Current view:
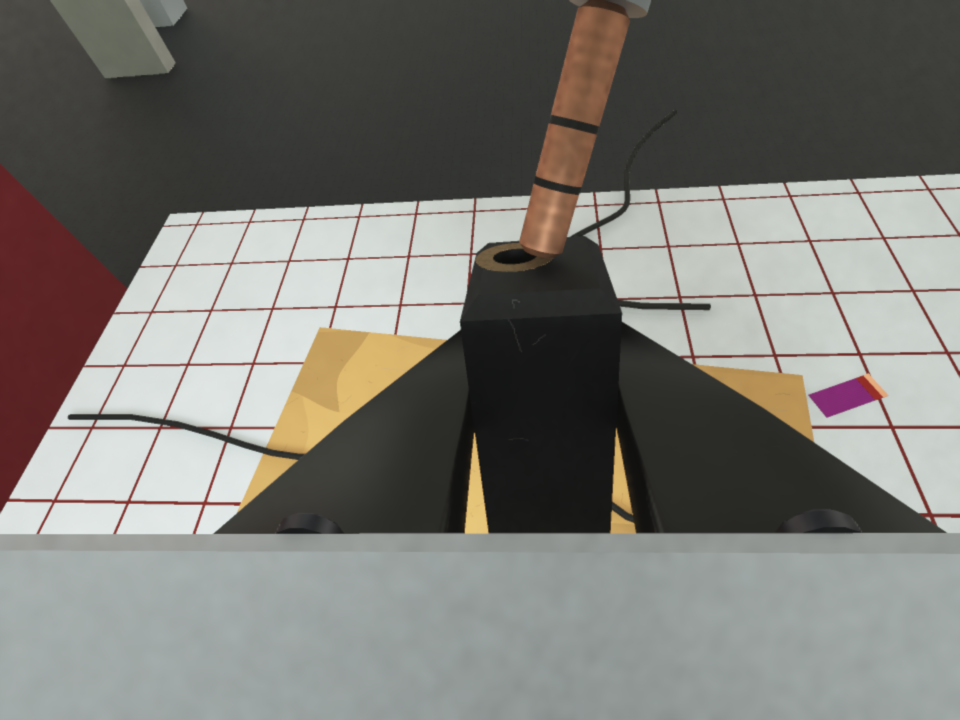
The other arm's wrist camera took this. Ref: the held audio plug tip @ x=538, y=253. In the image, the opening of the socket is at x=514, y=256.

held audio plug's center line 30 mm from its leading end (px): x=606, y=5
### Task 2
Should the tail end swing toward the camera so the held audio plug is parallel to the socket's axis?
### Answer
yes
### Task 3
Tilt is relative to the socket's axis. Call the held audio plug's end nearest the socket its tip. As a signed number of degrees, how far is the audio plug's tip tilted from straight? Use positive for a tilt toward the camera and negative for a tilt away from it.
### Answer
+7°
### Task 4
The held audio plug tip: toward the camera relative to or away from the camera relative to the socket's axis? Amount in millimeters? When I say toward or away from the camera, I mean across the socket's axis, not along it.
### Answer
toward, 3.1 mm
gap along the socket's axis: 1.4 mm
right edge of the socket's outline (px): x=537, y=254
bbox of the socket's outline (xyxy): [492, 248, 537, 264]
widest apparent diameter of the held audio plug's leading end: 31 px
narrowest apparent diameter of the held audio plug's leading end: 7 px
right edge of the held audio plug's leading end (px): x=553, y=256
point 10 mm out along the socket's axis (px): x=510, y=188
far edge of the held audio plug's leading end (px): x=537, y=249
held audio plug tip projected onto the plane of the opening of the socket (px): x=539, y=262
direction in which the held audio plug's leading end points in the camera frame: [-0.21, 0.88, 0.43]
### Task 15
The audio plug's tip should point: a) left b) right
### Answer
b
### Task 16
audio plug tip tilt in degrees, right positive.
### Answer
-18
